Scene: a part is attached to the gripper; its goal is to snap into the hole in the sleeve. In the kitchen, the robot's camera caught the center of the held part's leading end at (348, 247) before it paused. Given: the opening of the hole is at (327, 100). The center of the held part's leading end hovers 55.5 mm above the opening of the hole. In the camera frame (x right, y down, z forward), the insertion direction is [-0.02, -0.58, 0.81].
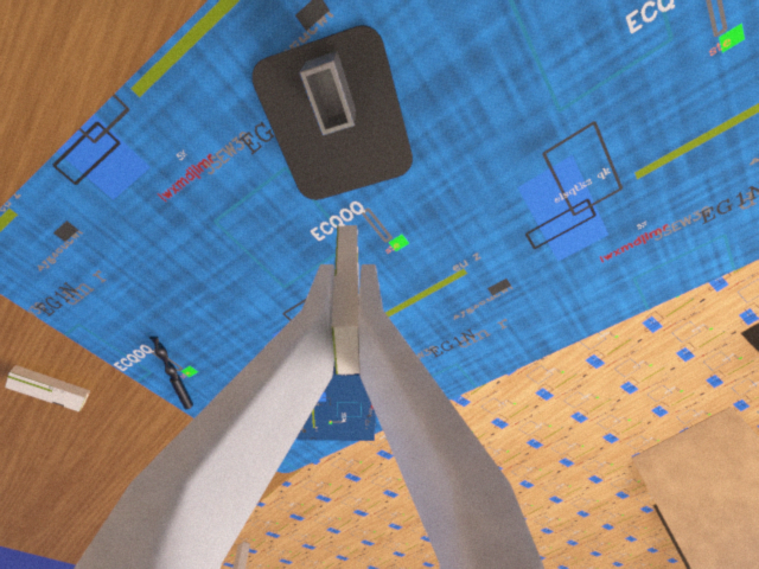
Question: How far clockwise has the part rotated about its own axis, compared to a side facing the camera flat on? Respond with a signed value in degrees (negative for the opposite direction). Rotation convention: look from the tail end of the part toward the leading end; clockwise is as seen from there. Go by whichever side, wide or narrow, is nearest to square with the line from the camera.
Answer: -3

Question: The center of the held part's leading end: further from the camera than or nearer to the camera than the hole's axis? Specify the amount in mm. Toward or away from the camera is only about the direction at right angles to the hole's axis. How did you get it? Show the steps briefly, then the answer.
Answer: Leading end at (348, 247), hole at (327, 100)
Gap along the axis ≈ 55.5 mm
Pushed straight in, it lands at (352, 182)
Its miss has a component of 75.7 px further from the camera
Scale that way ≈ 2.39 px/mm
Offset = 75.7 / 2.39 = 31.7 mm
So: Further, 31.7 mm

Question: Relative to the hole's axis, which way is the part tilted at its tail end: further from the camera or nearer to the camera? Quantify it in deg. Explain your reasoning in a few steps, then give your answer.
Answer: If it were straight, the part would be seen about 31° from end-on
It's seen about 34° from end-on
Its tail end leans 34 - 31 = 3° further from the camera, so its leading end points nearer to the camera
So: Further, 3 deg

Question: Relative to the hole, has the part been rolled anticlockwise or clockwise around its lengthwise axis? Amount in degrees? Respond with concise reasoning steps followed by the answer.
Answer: Across its leading end, its midline runs from (338, 247) to (357, 247)
Matched to the hole, that would run from (339, 249) to (357, 244)
So it's rolled about 17° clockwise
So: Clockwise, 17 deg
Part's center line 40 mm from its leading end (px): (347, 332)
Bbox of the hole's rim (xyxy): [305, 68, 348, 130]
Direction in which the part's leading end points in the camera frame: [-0.05, -0.62, 0.78]
